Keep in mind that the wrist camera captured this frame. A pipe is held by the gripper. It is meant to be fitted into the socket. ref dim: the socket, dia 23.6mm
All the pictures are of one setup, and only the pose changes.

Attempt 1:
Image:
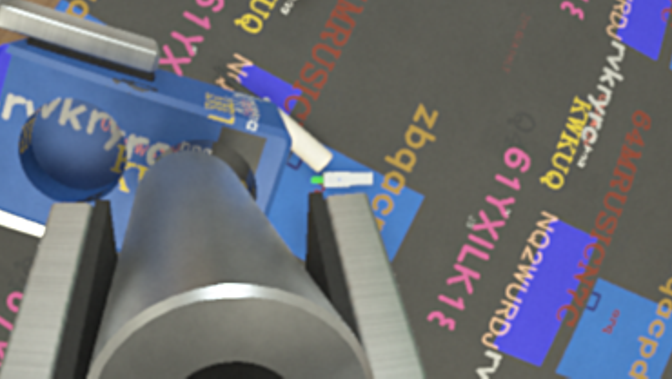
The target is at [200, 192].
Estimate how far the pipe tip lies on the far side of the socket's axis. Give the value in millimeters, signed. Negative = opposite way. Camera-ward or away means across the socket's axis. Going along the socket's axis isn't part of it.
0
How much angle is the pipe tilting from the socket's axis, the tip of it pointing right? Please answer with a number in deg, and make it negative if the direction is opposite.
-3
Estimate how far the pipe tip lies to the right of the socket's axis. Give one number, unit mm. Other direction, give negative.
-2
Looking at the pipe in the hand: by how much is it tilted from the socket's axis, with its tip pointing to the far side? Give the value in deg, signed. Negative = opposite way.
8
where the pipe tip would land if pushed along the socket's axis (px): [190, 193]

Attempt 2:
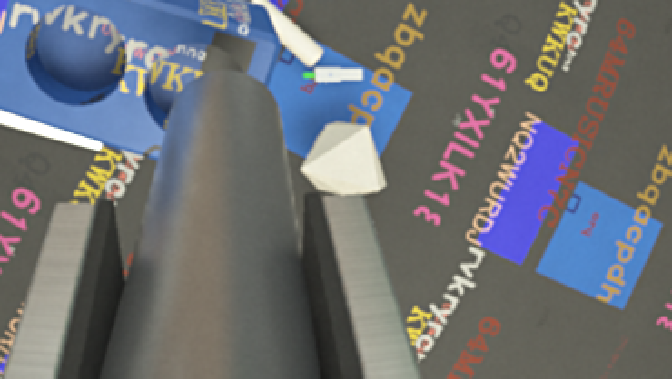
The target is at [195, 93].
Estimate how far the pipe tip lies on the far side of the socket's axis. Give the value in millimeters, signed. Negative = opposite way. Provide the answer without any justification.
-1
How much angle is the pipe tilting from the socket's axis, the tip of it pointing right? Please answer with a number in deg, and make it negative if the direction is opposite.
2
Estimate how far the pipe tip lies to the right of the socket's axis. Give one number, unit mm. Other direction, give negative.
6
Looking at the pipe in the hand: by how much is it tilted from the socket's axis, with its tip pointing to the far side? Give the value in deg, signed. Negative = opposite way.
-1
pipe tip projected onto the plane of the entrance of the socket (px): [223, 89]

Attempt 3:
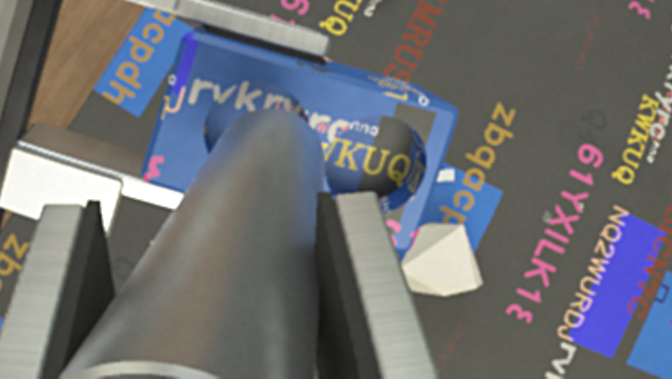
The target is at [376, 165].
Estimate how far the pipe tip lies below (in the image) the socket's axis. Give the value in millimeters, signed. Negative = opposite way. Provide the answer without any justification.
-6
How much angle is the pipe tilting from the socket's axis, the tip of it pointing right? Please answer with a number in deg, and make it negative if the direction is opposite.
6
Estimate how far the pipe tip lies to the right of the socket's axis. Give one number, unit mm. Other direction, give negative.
-24
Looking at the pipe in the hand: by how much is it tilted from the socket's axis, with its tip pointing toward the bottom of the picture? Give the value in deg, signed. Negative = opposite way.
-3
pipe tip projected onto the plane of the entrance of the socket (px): [268, 142]

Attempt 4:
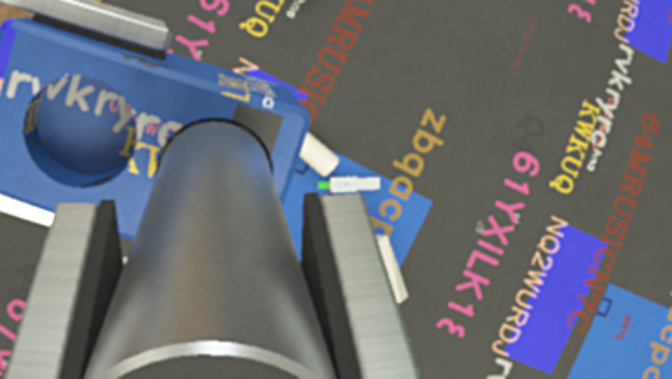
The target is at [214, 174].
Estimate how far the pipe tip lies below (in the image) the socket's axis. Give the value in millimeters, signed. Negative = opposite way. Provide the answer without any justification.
0
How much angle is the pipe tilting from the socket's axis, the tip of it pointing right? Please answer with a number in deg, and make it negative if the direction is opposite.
0
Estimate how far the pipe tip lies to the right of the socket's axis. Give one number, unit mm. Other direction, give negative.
0
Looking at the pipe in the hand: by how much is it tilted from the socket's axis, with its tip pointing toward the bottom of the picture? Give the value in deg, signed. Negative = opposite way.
0
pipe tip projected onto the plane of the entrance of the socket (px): [214, 174]

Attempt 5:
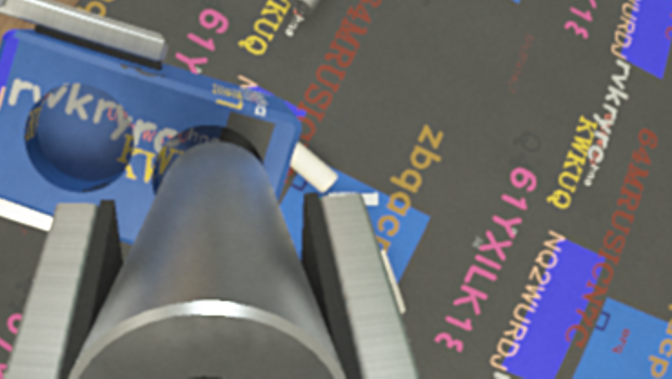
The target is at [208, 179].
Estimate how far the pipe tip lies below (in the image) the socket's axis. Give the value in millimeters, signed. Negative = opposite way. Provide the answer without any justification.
2
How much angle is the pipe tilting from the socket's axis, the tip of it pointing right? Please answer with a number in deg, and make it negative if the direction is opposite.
0
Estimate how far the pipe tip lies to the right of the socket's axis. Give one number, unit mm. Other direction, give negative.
2
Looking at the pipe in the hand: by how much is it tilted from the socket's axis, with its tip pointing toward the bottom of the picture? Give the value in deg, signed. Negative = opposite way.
3
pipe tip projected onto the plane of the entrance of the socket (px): [216, 189]

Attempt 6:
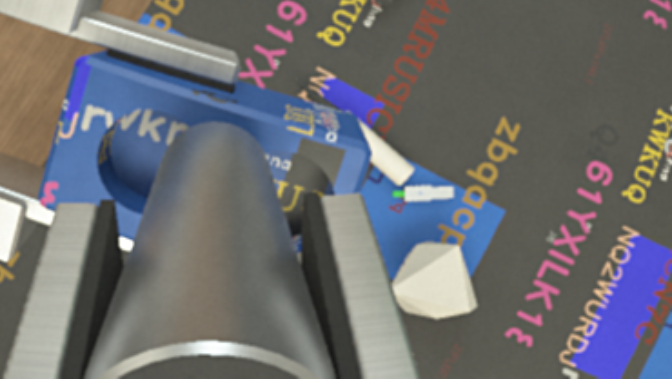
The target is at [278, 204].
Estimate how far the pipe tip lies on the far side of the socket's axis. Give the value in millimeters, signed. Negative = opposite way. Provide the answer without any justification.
-5
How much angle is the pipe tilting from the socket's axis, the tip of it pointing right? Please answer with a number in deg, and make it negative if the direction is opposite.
-7
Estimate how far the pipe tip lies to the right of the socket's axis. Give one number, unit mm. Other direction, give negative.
-14
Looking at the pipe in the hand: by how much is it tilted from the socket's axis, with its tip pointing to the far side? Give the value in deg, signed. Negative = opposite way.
2
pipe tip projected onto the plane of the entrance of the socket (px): [218, 167]

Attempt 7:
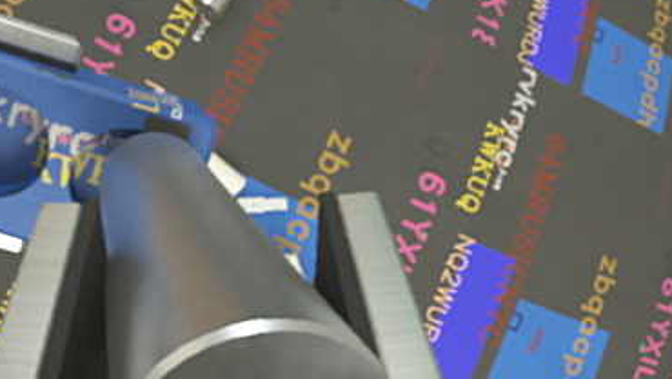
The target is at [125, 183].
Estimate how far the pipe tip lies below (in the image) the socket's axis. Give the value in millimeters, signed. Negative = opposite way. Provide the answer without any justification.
-1
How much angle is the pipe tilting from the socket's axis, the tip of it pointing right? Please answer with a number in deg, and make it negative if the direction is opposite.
-2
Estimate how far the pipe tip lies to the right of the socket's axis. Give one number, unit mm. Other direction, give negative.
6
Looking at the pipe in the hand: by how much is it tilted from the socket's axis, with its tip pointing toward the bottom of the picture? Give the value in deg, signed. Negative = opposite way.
0
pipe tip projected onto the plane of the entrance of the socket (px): [153, 180]

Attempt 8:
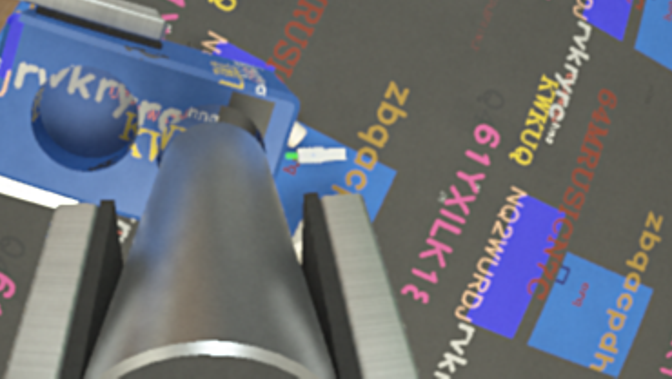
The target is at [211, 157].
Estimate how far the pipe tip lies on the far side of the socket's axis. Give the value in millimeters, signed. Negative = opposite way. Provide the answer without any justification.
1
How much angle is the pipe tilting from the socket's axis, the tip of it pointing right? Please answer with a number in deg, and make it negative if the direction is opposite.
3
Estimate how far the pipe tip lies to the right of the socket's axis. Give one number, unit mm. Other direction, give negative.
0
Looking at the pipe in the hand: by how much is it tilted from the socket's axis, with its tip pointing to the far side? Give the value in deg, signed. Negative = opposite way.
3
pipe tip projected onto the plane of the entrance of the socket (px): [211, 159]
